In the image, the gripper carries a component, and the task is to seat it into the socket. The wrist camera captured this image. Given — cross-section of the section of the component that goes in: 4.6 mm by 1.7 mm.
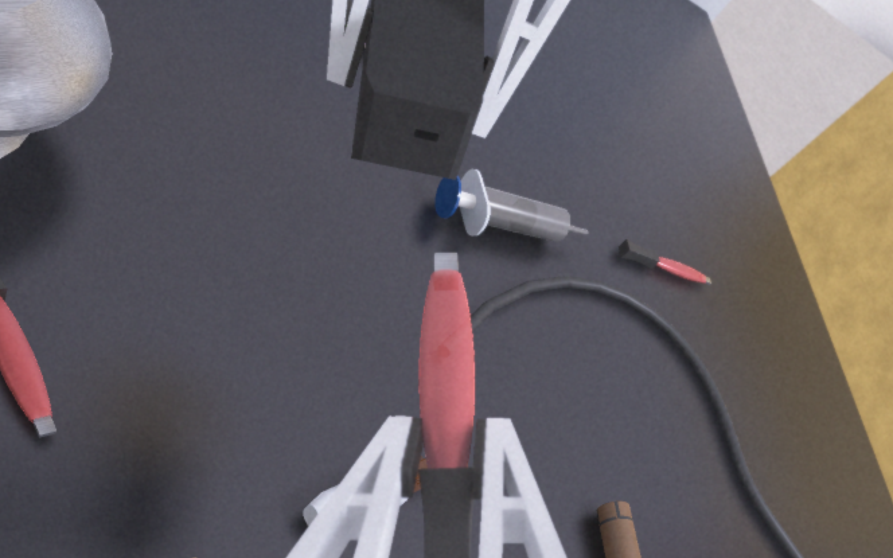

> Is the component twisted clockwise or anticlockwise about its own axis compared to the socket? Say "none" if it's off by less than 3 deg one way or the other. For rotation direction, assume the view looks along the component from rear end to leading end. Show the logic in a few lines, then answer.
Across its leading end, its midline runs from [434, 255] to [457, 255]
Matched to the socket, that would run from [434, 253] to [457, 257]
So it's rolled about 16° anticlockwise
Answer: Anticlockwise
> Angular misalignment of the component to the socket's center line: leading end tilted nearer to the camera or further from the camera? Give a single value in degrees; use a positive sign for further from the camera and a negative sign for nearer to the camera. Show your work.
If it were straight, the component would be seen about 52° from end-on
It's seen about 47° from end-on
Its rear end leans 52 - 47 = 5° nearer to the camera, so its leading end points further from the camera
Answer: 5
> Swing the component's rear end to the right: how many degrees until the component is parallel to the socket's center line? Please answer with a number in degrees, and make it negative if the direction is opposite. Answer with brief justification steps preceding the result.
Leading end at [446, 255]
50 mm back along its center line: [447, 486]
If it were straight, that would be at [436, 496]
The difference has a component of 10.1 px to the right
At about 6.15 px/mm, that's 10.1 / 6.15 = 1.6 mm
Its rear end leans asin(1.6 / 50) = 2° that way, so its leading end points to the left
Answer: -2
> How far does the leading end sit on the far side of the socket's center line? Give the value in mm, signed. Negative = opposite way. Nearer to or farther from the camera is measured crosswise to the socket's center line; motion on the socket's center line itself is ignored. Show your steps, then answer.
Leading end at [446, 255], socket at [426, 135]
Gap along the axis ≈ 29.8 mm
Pushed straight in, it lands at [450, 146]
Its miss has a component of 9.2 px further from the camera
Scale that way ≈ 3.49 px/mm
Offset = 9.2 / 3.49 = 2.6 mm
Answer: 2.6
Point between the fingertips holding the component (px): [449, 431]
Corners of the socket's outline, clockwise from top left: [415, 128], [439, 134], [437, 142], [413, 136]
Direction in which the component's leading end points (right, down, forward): [-0.04, -0.82, 0.56]
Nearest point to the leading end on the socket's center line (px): [419, 245]
